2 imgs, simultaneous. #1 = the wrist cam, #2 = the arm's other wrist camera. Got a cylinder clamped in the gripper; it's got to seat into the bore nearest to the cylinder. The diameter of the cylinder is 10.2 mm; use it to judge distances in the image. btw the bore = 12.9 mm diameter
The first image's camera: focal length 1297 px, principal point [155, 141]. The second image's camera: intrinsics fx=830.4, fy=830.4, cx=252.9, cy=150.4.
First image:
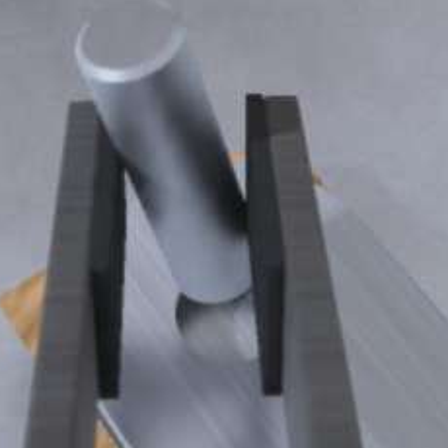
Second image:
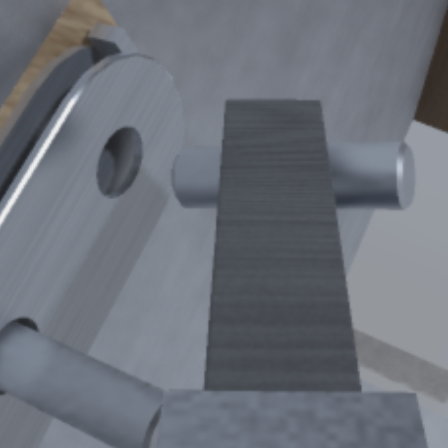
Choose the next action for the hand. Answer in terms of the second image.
Tilt the cylinder's tail end 16 deg down in the image, pivoting on its leading end. Move the cylinder 1 mm away from the camera. Then guide it straight in.
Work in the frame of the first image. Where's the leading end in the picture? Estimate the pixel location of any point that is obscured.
[218, 267]
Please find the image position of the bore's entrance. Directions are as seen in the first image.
[229, 311]
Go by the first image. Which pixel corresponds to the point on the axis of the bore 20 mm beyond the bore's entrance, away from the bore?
[232, 238]
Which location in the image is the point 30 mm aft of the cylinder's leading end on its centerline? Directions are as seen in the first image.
[148, 88]
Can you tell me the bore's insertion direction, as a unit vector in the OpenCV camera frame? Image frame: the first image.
[0.03, 0.50, 0.86]
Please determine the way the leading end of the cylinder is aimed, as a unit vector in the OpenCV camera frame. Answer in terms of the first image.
[0.25, 0.63, 0.74]
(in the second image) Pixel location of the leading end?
[184, 177]
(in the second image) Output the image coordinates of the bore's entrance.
[120, 162]
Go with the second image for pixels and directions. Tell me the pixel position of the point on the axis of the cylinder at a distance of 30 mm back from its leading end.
[360, 176]
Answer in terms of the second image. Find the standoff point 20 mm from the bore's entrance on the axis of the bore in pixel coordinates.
[218, 194]
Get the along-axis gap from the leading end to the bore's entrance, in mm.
14 mm
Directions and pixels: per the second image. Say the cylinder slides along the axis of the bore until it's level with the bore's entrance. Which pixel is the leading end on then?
[118, 156]
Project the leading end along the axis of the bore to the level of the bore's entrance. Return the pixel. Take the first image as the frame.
[217, 315]
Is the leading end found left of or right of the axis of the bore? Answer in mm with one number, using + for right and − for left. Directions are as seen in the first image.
-1
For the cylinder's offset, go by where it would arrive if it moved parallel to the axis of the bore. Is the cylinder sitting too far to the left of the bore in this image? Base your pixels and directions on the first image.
Yes
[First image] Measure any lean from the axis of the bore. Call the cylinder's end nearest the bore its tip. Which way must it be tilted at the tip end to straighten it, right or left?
left
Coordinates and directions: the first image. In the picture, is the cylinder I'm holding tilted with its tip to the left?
No
